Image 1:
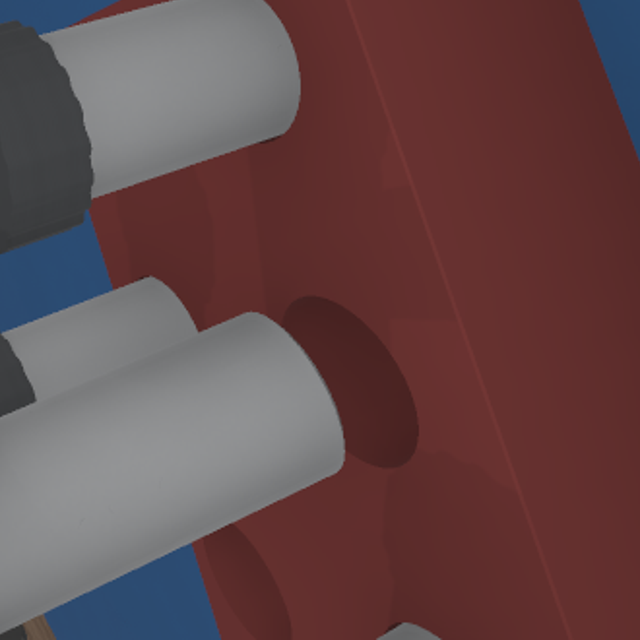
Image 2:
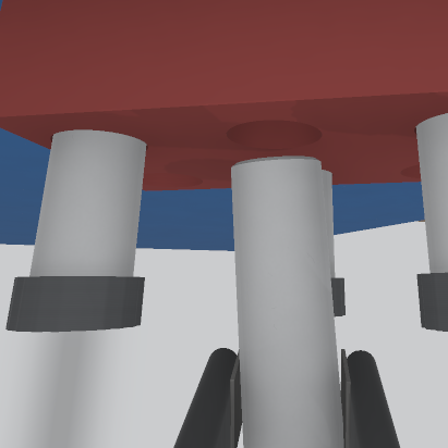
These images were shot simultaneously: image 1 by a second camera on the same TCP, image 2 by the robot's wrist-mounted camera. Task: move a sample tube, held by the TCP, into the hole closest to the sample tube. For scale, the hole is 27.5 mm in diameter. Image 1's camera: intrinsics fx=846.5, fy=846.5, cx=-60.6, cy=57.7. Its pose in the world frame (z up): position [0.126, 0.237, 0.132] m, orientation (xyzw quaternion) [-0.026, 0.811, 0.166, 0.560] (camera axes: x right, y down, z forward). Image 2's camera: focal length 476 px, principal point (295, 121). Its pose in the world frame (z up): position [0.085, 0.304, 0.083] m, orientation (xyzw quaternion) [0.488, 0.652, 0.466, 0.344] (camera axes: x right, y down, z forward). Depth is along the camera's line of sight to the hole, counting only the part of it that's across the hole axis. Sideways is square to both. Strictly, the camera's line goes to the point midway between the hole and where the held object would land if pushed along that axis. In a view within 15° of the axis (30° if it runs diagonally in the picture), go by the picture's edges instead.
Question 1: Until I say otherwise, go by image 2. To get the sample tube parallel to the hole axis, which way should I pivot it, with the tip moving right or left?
Right
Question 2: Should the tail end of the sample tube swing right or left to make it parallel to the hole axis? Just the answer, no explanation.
Left
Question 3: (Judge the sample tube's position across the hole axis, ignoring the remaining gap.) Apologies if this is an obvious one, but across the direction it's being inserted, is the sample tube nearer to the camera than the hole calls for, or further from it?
further
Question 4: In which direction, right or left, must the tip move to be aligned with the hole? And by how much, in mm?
Left, 0.5 mm
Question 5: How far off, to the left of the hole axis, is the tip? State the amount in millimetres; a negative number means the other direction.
-0.5
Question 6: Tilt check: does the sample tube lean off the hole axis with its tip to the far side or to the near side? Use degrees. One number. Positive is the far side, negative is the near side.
-7
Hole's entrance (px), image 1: (343, 379)
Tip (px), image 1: (291, 388)
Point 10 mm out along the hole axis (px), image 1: (294, 402)
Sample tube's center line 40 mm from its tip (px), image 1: (71, 487)
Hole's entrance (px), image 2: (274, 135)
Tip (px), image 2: (275, 162)
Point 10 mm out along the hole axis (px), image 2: (274, 169)
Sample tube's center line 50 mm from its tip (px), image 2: (287, 345)
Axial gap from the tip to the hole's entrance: 6.7 mm
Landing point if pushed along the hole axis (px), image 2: (276, 140)
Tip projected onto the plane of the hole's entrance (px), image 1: (323, 373)
